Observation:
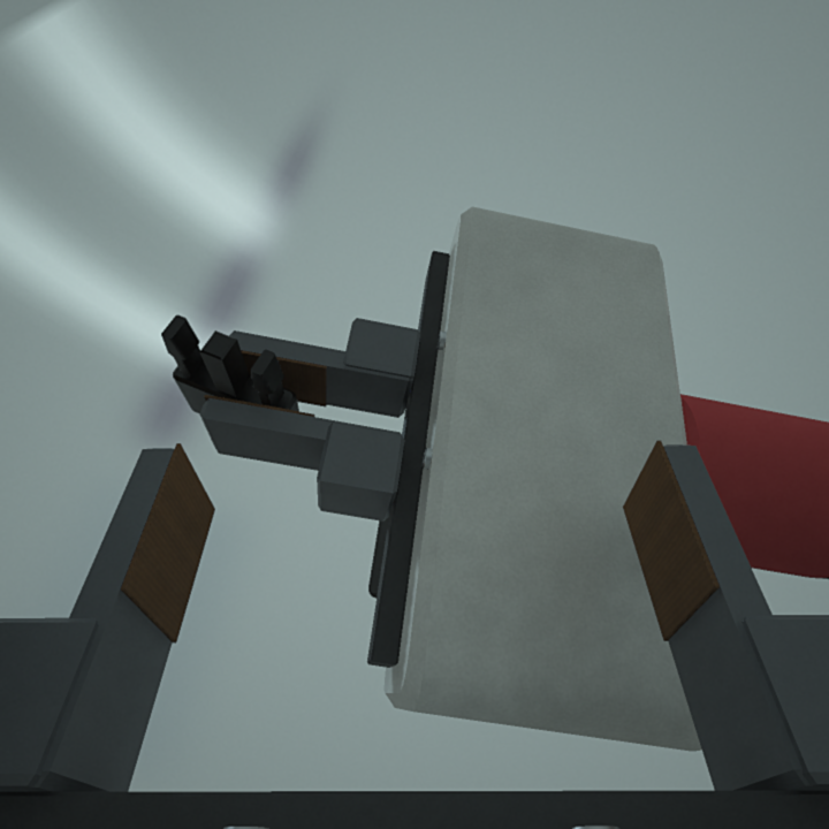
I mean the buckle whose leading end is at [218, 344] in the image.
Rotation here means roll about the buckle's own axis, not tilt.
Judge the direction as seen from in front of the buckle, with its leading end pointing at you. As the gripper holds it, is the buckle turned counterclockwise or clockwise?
clockwise
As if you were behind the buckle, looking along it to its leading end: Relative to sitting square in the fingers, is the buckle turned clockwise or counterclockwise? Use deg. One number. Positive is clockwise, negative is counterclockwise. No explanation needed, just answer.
-14
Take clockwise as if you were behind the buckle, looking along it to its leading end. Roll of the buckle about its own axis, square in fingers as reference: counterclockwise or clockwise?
counterclockwise
